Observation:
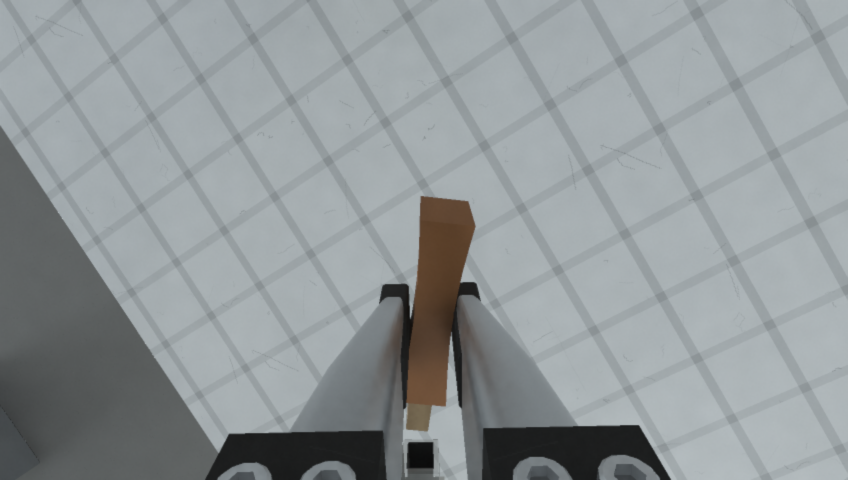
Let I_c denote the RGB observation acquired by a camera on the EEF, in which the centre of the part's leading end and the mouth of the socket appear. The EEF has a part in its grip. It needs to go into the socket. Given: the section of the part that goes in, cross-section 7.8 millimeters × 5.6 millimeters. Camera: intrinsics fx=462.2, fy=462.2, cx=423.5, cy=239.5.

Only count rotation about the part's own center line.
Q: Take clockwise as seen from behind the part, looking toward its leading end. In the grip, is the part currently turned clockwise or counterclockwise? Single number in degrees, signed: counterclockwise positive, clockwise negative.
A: 0
